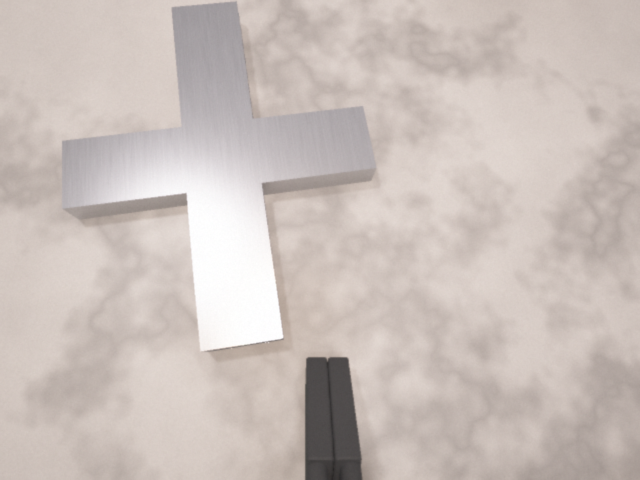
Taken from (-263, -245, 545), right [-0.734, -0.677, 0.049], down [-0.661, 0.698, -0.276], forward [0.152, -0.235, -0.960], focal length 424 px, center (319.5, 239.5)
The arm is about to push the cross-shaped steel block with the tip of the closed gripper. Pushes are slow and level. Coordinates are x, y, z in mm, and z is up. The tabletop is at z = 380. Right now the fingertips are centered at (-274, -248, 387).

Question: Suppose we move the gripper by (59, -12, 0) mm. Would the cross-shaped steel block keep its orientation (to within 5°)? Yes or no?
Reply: No
